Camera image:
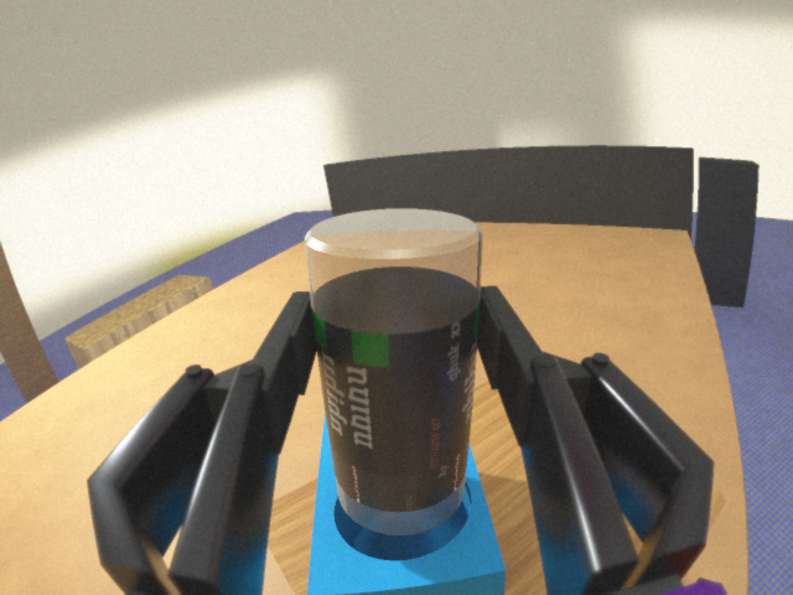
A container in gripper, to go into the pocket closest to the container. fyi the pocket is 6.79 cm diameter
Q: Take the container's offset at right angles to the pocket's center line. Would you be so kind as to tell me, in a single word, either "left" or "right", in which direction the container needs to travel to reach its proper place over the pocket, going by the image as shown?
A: left
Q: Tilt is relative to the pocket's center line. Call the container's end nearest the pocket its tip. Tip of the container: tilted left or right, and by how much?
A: Left by 7.4°
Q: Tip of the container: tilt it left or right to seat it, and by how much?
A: Right by 7.4°
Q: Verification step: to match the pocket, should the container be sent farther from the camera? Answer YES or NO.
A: YES
